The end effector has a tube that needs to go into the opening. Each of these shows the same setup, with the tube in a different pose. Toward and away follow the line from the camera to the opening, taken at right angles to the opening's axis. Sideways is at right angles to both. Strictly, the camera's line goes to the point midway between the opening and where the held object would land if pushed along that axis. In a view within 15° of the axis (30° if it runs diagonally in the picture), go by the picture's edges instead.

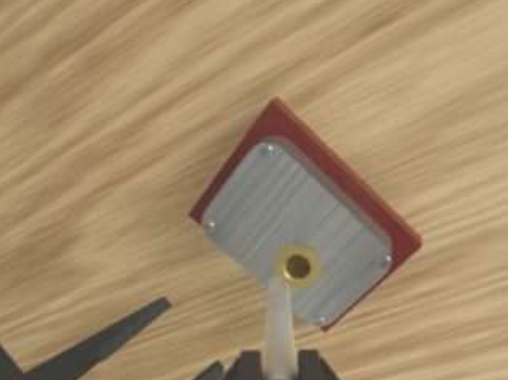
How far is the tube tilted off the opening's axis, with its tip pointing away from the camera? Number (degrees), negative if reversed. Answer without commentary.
16
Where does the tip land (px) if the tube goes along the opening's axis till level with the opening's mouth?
(284, 273)

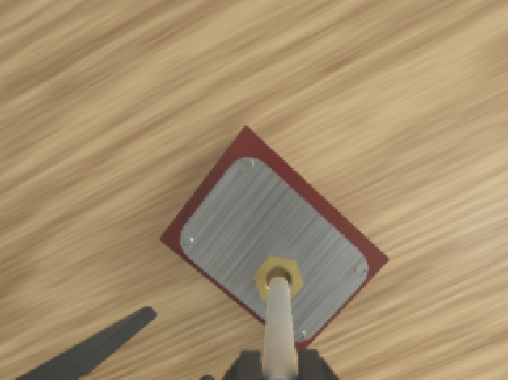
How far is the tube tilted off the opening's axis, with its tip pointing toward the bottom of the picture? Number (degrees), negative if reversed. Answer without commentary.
0
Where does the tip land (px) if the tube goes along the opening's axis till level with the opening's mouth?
(278, 280)

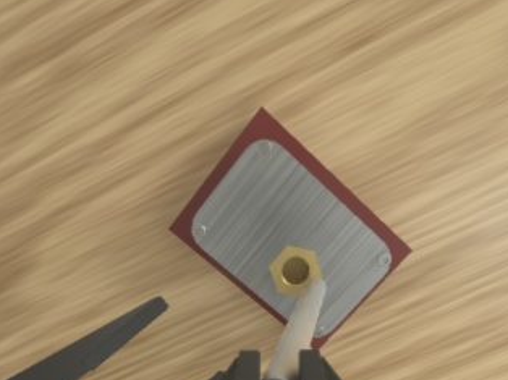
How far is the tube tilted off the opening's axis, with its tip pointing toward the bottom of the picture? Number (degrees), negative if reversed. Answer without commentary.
-1
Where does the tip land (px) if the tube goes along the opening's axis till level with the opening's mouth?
(315, 286)

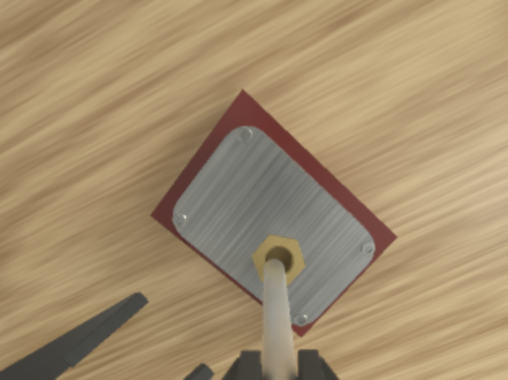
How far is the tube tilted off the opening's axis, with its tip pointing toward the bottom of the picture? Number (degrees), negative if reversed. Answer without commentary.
0
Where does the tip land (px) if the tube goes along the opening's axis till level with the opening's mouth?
(274, 268)

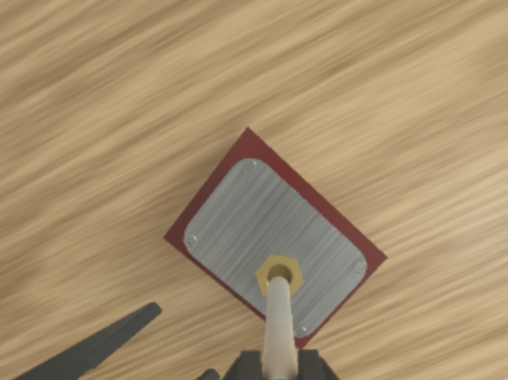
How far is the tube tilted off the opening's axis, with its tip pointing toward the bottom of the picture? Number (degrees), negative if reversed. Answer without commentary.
0
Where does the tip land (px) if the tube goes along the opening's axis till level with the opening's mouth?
(278, 277)

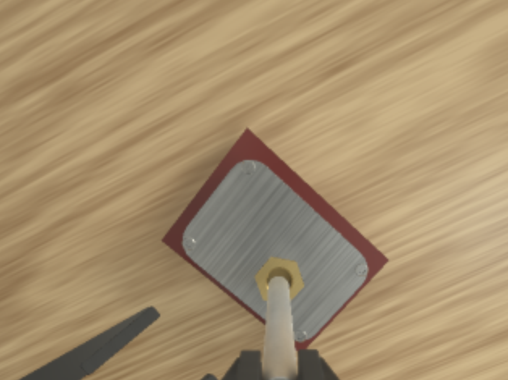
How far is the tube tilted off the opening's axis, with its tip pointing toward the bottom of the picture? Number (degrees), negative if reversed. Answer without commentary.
0
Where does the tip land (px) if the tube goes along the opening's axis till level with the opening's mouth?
(278, 279)

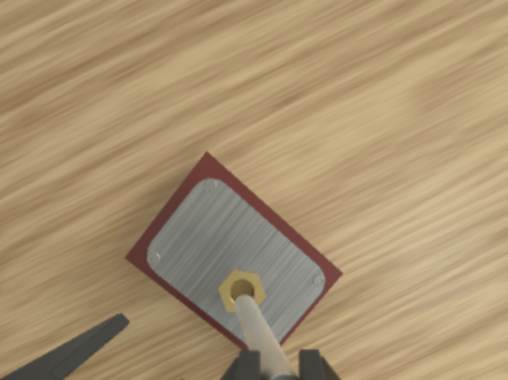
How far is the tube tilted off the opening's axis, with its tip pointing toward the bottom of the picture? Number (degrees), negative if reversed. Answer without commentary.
-1
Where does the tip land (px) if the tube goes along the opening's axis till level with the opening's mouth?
(242, 296)

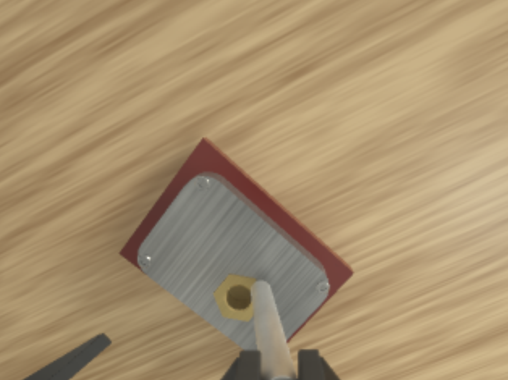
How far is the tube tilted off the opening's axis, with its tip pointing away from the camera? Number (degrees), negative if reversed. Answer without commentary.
6
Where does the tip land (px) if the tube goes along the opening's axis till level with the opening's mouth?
(261, 286)
